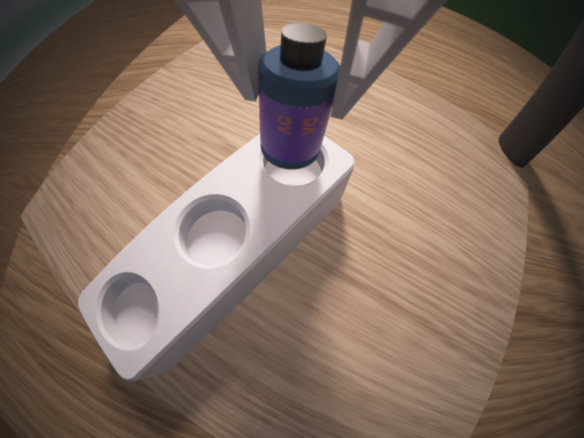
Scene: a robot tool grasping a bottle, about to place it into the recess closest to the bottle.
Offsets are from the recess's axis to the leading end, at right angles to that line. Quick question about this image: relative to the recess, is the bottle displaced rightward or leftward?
It's displaced leftward.
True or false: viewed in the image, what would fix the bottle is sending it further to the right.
True
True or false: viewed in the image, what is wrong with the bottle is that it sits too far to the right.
False
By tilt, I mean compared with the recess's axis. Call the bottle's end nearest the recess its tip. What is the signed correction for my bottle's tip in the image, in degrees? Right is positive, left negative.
2°
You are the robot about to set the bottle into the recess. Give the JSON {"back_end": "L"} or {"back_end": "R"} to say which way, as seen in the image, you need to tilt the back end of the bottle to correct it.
{"back_end": "L"}
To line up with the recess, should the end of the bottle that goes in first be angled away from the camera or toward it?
toward
